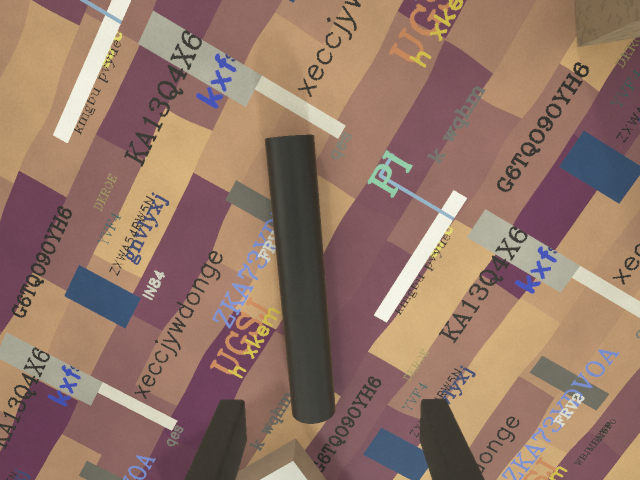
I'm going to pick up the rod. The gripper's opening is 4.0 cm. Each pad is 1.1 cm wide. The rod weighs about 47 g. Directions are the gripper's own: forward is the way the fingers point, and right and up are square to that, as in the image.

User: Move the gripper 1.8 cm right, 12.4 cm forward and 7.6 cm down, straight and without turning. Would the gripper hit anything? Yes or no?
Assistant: Yes

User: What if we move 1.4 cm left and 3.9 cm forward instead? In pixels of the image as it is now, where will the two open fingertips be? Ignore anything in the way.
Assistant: (226, 346) and (349, 345)

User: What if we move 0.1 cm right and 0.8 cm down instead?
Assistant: (253, 449) and (423, 449)

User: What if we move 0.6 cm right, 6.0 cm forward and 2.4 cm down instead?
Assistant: (294, 380) and (399, 380)

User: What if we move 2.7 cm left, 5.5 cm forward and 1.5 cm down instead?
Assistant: (203, 365) and (312, 365)

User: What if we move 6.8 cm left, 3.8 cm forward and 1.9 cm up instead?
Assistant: (51, 294) and (176, 293)
